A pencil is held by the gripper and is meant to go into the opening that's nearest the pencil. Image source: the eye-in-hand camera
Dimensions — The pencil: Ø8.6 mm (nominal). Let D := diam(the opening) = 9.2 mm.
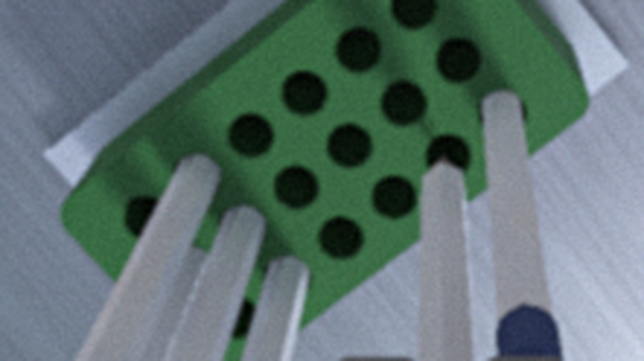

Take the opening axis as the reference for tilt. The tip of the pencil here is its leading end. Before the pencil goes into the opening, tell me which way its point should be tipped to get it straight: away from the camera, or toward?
Toward

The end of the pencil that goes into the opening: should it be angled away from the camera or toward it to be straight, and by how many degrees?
Toward the camera, 3°

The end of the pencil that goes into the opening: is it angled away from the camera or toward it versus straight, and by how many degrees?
Away from the camera, 3°

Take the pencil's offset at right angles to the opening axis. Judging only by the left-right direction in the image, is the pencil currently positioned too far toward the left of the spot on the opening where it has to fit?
Yes
